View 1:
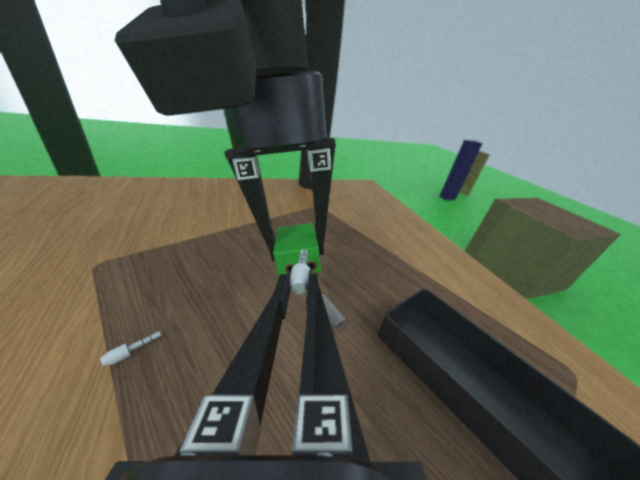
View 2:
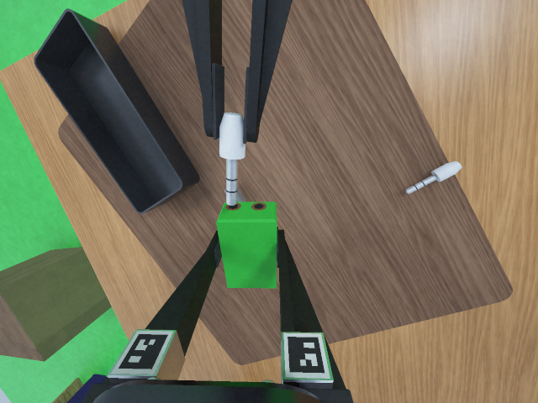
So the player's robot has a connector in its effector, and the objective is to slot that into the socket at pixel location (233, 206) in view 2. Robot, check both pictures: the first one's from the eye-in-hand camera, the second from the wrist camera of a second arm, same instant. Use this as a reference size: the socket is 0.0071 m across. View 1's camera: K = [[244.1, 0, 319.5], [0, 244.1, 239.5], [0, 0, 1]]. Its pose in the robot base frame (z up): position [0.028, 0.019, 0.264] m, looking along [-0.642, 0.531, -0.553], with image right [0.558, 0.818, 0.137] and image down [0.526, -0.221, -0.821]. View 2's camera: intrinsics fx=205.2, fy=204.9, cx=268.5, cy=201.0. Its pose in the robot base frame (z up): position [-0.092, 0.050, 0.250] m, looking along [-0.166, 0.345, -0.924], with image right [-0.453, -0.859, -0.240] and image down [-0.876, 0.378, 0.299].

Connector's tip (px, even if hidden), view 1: [304, 252]
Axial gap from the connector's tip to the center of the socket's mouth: 16 mm
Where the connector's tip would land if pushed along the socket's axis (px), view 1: [303, 244]
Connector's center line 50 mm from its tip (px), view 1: [298, 287]
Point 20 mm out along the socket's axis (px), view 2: [230, 181]
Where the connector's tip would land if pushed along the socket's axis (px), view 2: [233, 224]
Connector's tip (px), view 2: [231, 203]
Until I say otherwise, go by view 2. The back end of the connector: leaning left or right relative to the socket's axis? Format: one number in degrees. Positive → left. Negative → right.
-7
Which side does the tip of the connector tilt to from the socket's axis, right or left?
Left
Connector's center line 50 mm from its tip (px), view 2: [233, 115]
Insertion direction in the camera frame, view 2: [0.01, 0.87, 0.50]
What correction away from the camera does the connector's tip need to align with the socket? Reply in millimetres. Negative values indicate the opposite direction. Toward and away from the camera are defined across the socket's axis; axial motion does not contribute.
23
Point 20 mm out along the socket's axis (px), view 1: [312, 277]
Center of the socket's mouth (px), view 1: [311, 266]
